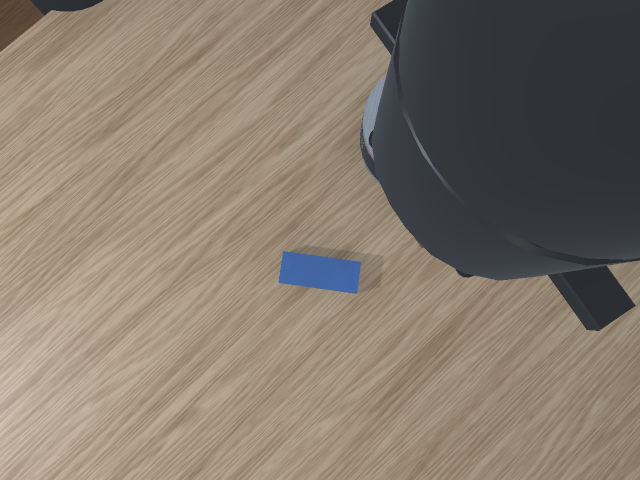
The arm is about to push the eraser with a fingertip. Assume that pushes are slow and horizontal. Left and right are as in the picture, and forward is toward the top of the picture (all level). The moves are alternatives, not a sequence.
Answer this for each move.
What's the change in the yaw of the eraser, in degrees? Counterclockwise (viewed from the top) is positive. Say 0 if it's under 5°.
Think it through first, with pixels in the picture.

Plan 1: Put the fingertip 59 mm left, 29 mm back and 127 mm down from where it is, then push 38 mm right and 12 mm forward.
Center of mass: [320, 272]
Path: [294, 300] to [351, 281]
Looking along the push, its line passes 12 mm right of the center of mass.
Pushing on the right turns it counterclockwise.
Answer: 13

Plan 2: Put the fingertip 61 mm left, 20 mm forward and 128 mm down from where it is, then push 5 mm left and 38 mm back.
Center of mass: [320, 272]
Path: [292, 228] to [284, 284]
Looking along the push, its line passes 23 mm right of the center of mass.
Pushing on the right turns it counterclockwise.
Answer: 46

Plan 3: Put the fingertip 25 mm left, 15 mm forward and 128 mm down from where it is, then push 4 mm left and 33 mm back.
Center of mass: [320, 272]
Path: [346, 236] to [340, 284]
Looking along the push, its line passes 14 mm left of the center of mass.
Pushing on the left turns it clockwise.
Answer: -41

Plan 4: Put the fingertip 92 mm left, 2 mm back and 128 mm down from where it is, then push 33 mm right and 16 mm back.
Center of mass: [320, 272]
Path: [246, 260] to [295, 284]
Looking along the push, its line passes 14 mm right of the center of mass.
Pushing on the right turns it counterclockwise.
Answer: 24

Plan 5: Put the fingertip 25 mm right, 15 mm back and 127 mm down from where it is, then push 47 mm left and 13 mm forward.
Center of mass: [320, 272]
Path: [421, 280] to [351, 260]
Looking along the push, its line passes 13 mm right of the center of mass.
Pushing on the right turns it counterclockwise.
Answer: 12
